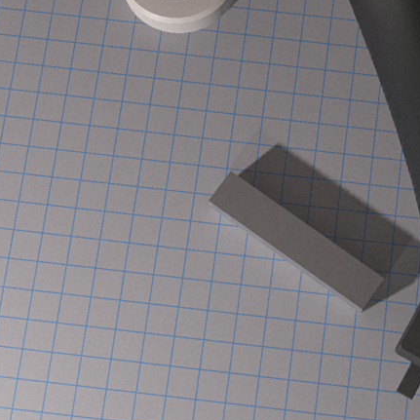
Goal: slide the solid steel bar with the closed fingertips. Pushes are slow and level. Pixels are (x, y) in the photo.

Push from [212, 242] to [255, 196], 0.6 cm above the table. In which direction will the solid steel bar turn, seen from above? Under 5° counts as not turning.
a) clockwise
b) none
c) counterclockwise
a
